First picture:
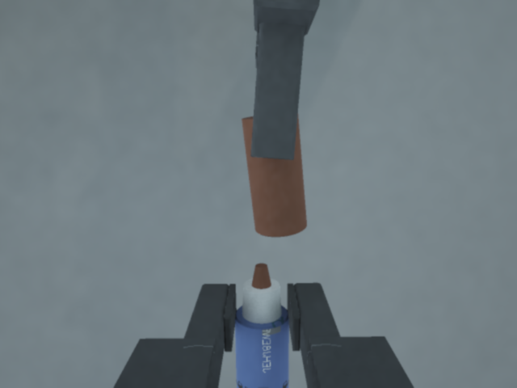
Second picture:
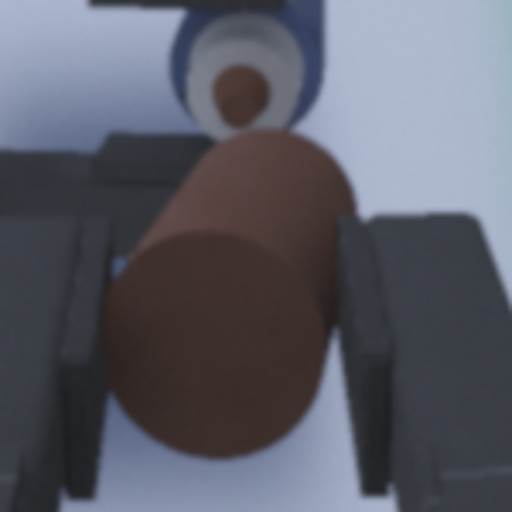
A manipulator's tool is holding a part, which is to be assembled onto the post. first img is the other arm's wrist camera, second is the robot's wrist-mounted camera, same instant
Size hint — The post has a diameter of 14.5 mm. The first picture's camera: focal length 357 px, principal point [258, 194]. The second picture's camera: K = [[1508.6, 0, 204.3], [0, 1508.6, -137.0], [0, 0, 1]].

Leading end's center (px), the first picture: [281, 227]
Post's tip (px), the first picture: [261, 265]
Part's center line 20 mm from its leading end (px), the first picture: [275, 173]
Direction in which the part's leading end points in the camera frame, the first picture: [0.11, 0.96, 0.27]
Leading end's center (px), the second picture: [271, 214]
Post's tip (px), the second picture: [237, 111]
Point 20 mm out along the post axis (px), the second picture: [225, 170]
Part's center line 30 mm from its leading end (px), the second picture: [228, 306]
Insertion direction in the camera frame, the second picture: [0.08, -0.14, 0.99]
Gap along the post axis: 13 mm
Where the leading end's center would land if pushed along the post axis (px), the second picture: [275, 173]
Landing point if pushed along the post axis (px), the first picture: [281, 260]
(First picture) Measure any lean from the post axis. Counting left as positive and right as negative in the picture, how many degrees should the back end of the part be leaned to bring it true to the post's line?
-6°
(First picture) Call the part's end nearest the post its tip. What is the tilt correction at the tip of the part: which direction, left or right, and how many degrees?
Left, 6°
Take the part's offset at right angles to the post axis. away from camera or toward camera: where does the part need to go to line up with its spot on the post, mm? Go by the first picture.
toward camera, 5 mm
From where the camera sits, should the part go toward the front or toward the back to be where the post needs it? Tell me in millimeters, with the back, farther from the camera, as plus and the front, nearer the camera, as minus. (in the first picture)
-5 mm
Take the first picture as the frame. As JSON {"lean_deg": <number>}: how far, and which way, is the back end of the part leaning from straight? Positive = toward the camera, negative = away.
{"lean_deg": 5}
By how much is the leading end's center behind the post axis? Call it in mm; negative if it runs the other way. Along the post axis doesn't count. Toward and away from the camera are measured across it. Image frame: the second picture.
7
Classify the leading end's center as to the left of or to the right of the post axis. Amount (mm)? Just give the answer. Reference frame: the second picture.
Right, 5 mm
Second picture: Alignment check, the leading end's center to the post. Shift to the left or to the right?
Left
